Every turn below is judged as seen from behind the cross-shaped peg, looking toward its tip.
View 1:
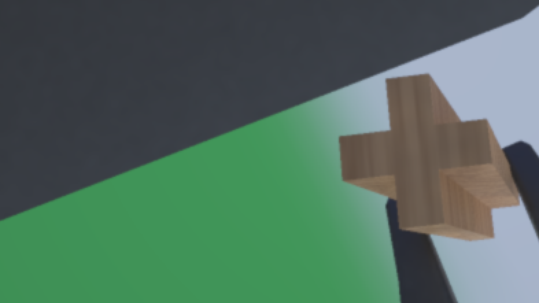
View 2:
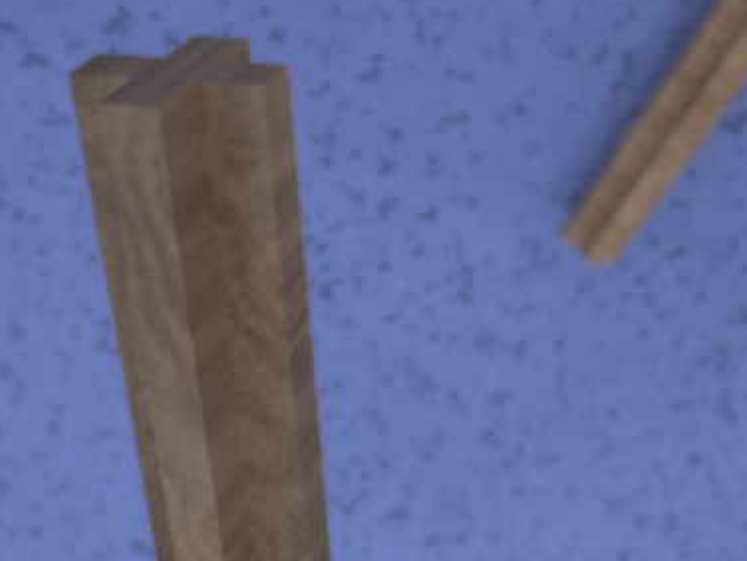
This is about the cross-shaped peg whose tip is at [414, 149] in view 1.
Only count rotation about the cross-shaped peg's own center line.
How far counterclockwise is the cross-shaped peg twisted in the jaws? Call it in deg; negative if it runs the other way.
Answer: 16.6
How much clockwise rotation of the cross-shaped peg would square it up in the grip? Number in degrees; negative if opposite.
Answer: 16.6
